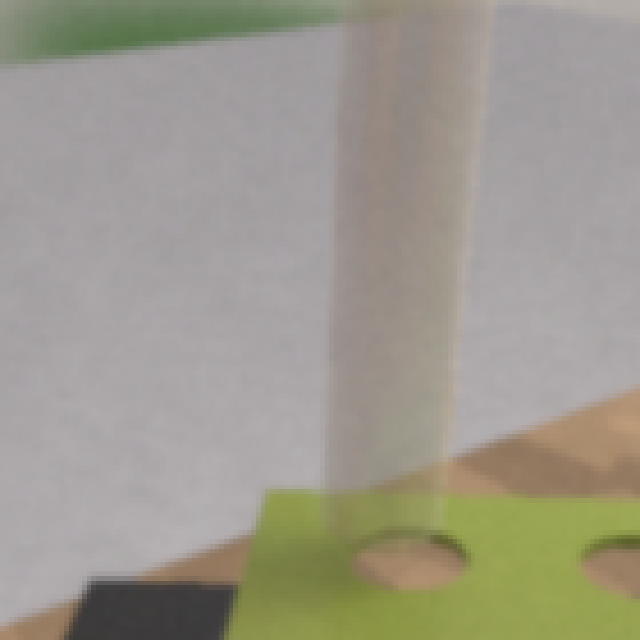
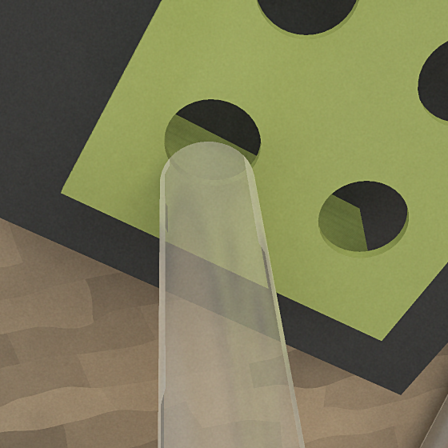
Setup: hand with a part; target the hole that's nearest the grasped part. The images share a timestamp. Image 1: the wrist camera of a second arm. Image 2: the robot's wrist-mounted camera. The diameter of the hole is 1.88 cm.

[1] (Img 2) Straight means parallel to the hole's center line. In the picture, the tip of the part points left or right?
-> left
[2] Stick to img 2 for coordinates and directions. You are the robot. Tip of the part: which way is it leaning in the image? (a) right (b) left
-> b
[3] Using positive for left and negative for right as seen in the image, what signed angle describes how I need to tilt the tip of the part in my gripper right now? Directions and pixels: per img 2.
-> -5°
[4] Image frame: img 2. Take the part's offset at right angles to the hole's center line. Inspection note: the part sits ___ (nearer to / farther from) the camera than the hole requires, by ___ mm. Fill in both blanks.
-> Farther from, 5 mm
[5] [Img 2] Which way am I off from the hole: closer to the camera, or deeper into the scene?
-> Deeper into the scene.
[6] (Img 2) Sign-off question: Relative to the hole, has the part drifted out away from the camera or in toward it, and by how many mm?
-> Out away from the camera, 5 mm
